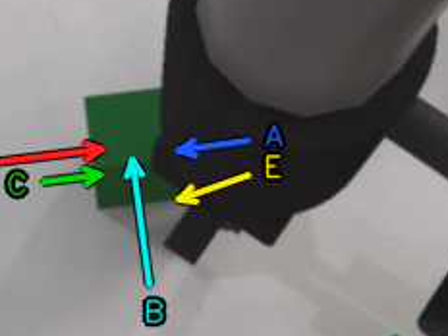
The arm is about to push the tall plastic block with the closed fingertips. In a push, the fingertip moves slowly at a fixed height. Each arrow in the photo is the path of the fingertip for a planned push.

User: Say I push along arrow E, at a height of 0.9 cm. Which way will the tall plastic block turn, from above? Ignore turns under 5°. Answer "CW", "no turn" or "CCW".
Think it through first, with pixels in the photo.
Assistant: The push goes from (248, 175) to (179, 199).
In the photo, it goes mostly left.
The center of mass is at (147, 149). Projected to the push's height, it's at (146, 165).
The push's line passes below the center of mass.
Pushing left, below the center of mass, turns it clockwise.
Answer: CW
